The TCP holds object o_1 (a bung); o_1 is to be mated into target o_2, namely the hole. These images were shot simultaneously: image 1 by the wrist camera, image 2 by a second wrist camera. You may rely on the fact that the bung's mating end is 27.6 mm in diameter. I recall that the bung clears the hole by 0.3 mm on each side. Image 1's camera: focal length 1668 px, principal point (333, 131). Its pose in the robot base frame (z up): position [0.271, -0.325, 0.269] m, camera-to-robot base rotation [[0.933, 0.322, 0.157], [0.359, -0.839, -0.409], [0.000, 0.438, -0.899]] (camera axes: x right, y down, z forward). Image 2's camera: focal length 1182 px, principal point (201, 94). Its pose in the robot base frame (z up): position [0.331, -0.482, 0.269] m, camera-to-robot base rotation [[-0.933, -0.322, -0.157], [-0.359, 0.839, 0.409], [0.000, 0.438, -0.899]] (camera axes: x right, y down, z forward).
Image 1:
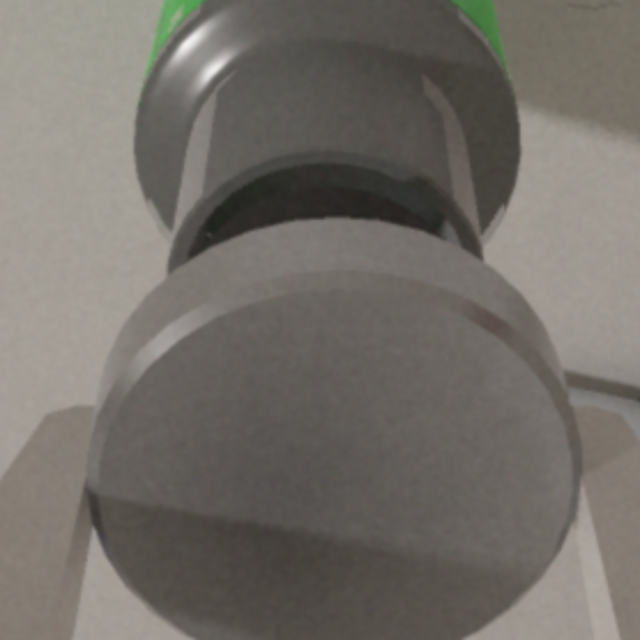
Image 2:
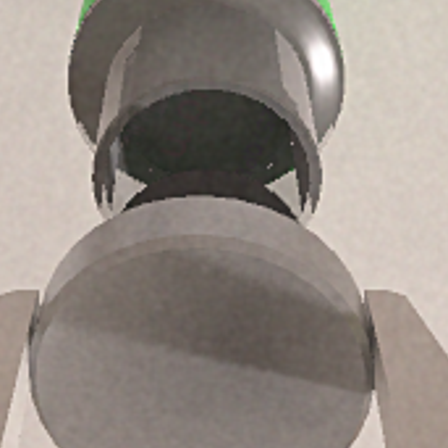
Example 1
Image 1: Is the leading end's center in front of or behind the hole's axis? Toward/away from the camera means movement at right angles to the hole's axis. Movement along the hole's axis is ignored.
In front
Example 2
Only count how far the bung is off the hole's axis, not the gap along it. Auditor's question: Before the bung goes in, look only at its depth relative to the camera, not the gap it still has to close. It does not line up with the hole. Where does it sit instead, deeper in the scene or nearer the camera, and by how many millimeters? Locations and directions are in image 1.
Nearer the camera, 4.6 mm
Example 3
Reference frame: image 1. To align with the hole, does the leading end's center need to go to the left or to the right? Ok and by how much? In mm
Right, 0.1 mm
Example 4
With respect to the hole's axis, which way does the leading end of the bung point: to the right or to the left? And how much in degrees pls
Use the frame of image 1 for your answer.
Left, 2°
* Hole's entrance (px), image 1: (326, 291)
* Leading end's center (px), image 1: (325, 312)
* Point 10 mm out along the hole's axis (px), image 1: (325, 347)
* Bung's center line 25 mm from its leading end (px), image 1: (335, 485)
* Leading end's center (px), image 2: (207, 256)
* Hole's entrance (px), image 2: (207, 182)
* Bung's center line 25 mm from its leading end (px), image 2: (200, 382)
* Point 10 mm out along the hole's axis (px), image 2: (207, 221)
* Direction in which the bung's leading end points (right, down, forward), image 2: [0.04, -0.44, 0.90]
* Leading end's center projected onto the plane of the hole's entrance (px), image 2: (207, 211)
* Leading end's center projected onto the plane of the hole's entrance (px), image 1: (325, 250)
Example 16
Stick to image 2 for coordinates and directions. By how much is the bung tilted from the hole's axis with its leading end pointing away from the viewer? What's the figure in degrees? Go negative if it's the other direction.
0
